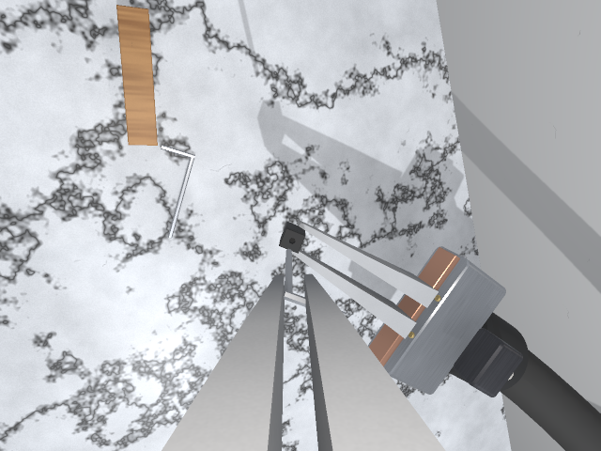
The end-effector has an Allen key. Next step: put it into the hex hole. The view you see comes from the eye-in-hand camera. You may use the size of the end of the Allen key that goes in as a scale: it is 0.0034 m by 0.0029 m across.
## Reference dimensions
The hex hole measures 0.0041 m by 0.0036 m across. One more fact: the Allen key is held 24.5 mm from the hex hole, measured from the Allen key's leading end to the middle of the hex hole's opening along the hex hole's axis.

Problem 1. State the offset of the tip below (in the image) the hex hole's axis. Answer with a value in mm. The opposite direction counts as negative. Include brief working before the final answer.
Tip at [288, 251], hex hole at [292, 240]
Gap along the axis ≈ 24.5 mm
Pushed straight in, it lands at [289, 241]
Its miss has a component of 0.6 px toward the bottom of the picture
Scale that way ≈ 1.62 px/mm
Offset = 0.6 / 1.62 = 0.4 mm
Final answer: 0.4

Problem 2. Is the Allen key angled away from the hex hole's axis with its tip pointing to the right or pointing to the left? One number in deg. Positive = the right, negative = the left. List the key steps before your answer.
Tip at [288, 251]
50 mm back along its center line: [288, 283]
If it were straight, that would be at [286, 282]
The difference has a component of 2.1 px to the right
At about 2.46 px/mm, that's 2.1 / 2.46 = 0.9 mm
Its rear end leans asin(0.9 / 50) = 1° that way, so its tip points to the left
Final answer: -1

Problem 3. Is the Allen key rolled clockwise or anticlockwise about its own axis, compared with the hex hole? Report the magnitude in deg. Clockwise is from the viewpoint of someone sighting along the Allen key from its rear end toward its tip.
Unclear from this view: probably between 14° clockwise and 28° anticlockwise. A closer look or another angle would help.

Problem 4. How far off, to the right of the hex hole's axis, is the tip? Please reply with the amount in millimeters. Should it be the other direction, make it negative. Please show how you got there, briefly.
Tip at [288, 251], hex hole at [292, 240]
Gap along the axis ≈ 24.5 mm
Pushed straight in, it lands at [289, 241]
Its miss has a component of 2.5 px to the left
Scale that way ≈ 1.66 px/mm
Offset = 2.5 / 1.66 = 1.5 mm
Final answer: -1.5

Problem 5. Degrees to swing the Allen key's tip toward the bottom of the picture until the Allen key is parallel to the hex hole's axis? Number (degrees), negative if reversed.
0

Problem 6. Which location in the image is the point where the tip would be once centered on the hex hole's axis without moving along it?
[291, 250]
